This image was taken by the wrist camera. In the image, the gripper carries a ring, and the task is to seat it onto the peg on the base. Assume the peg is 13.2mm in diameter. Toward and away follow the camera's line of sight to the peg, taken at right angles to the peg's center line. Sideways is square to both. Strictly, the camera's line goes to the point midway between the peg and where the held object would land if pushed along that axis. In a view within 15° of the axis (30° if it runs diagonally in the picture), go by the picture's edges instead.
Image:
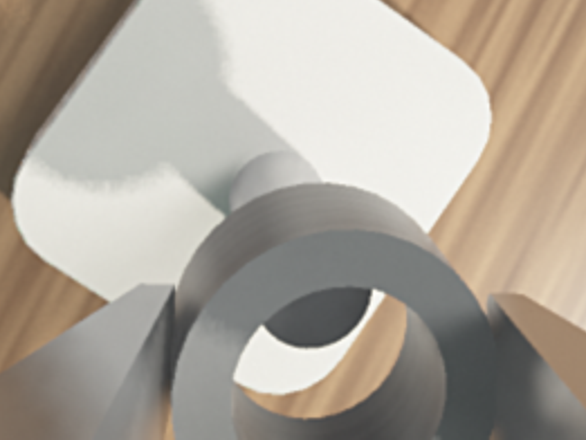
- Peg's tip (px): (313, 289)
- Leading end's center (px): (314, 324)

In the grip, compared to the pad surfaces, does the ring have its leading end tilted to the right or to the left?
Left
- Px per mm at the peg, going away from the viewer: 9.0

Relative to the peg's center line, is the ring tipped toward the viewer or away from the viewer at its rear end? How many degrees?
0°
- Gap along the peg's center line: 1 mm
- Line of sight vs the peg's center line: 21°
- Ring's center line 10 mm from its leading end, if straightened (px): (328, 362)

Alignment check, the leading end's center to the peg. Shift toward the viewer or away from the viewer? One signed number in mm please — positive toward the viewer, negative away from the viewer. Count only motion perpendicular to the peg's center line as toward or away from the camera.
3

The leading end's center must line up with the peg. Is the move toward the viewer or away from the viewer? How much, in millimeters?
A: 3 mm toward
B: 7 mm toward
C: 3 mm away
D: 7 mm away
A
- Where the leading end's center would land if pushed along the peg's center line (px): (312, 319)
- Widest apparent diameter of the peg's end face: 125 px
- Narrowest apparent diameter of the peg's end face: 116 px
